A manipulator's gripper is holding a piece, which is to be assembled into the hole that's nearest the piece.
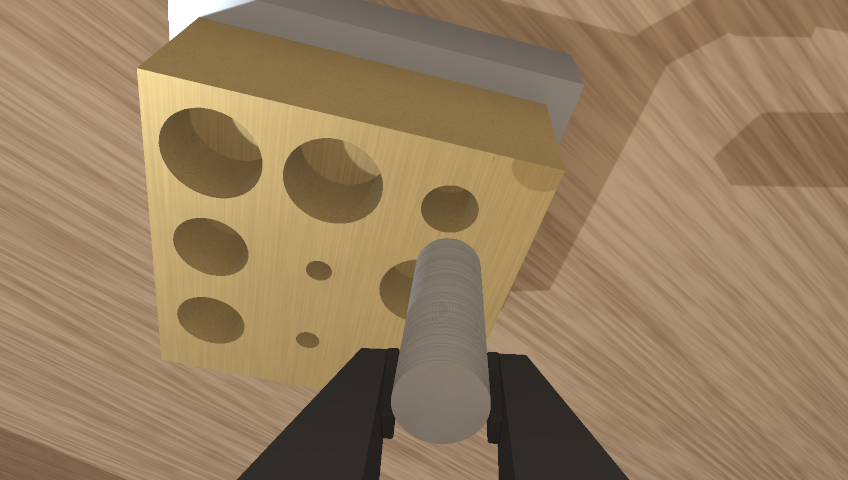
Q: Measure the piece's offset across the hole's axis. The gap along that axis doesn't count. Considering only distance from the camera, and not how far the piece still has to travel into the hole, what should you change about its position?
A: Move it farther from the camera

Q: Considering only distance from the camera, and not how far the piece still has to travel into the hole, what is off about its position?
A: It is too close to the camera

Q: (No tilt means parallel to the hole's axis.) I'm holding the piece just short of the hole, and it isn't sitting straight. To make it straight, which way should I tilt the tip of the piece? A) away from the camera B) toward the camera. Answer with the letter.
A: B

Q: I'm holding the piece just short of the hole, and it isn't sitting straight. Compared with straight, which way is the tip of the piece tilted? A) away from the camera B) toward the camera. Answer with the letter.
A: A
